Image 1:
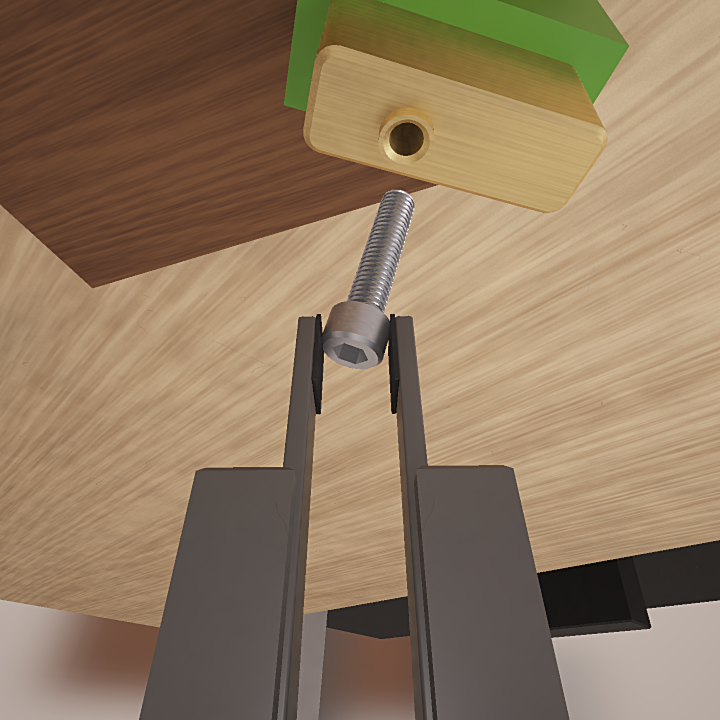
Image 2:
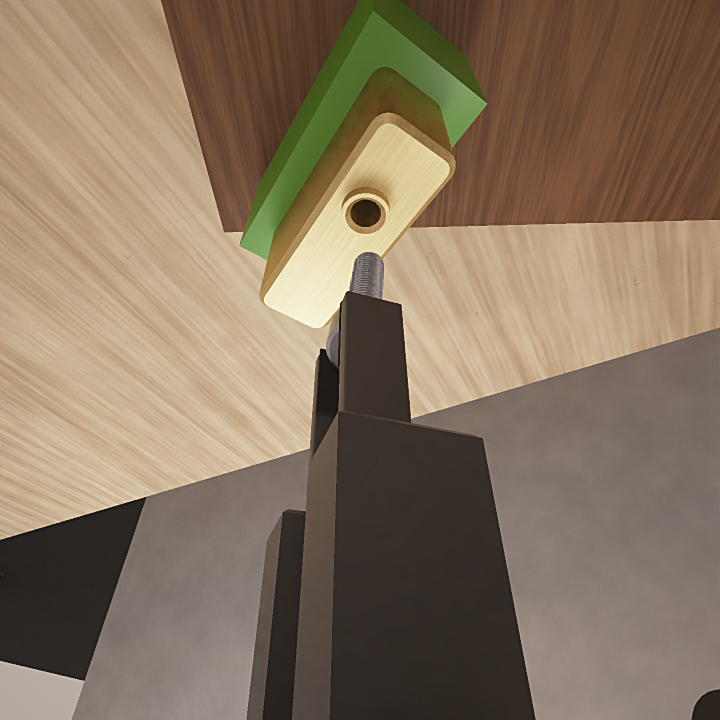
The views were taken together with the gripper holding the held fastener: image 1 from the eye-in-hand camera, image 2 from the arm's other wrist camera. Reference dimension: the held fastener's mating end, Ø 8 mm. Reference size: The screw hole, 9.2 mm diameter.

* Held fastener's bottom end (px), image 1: (398, 202)
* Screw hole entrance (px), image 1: (406, 142)
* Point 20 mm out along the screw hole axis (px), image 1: (406, 186)
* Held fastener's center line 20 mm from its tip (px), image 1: (377, 267)
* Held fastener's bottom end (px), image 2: (369, 265)
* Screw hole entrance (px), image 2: (365, 216)
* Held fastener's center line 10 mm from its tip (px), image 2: (367, 281)
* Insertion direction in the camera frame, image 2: [0.00, -0.72, 0.69]
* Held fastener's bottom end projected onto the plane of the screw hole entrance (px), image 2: (368, 211)
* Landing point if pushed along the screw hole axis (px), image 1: (399, 141)
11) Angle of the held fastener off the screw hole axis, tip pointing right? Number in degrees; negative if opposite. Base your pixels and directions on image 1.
+12
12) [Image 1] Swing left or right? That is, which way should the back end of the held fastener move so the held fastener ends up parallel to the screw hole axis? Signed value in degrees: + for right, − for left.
+12
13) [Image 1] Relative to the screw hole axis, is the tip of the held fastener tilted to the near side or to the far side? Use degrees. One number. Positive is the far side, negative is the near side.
-7
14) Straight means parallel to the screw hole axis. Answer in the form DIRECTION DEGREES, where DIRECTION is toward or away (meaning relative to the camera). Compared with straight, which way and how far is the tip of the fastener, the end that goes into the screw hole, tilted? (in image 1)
toward 7
